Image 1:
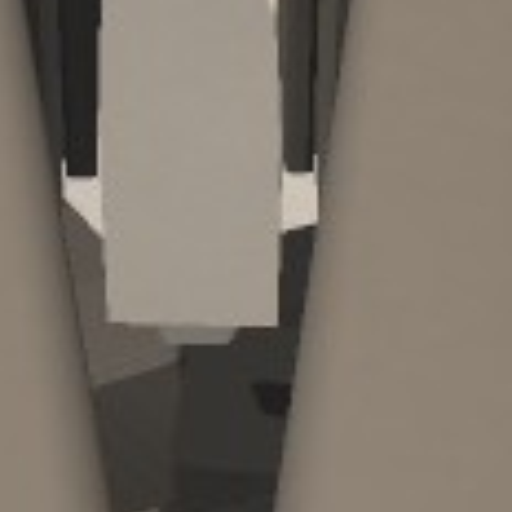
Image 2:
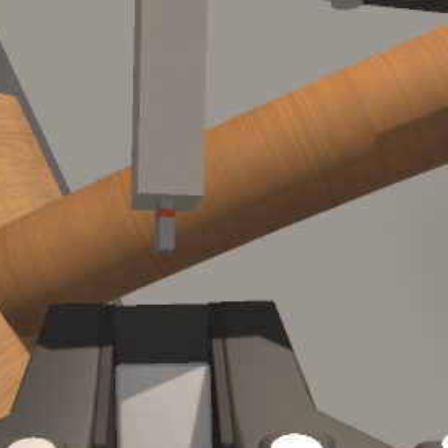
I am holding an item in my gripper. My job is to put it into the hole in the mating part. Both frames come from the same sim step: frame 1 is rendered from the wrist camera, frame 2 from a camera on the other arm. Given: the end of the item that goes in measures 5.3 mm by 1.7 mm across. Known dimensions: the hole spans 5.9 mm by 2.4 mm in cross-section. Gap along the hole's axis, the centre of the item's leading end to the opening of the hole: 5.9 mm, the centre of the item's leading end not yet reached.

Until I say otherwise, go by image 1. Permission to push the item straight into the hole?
Not yet. Tilt the item's tail end 3 degrees away from the camera, pivoting on its tip. Turn it 6 degrees clockwise, as seen from its tail end. Move the item 6.0 mm right. Then slide it straight in.
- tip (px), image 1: [197, 332]
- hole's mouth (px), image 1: [299, 401]
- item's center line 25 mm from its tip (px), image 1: [191, 37]
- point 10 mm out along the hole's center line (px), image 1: [302, 290]
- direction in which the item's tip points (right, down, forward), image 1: [-0.01, 0.79, 0.62]
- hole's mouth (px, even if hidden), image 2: [160, 309]
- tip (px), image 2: [164, 252]
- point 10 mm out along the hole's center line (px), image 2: [158, 224]
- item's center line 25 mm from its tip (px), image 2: [169, 28]
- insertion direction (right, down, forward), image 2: [0.02, 1.00, 0.00]
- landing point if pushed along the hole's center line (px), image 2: [165, 305]
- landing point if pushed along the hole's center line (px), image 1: [197, 396]
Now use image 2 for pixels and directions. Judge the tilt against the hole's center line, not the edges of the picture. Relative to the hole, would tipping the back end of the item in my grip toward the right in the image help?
No
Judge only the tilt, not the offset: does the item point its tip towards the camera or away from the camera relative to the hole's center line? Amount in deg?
0 degrees
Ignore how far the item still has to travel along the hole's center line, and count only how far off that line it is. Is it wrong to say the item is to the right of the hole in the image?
No
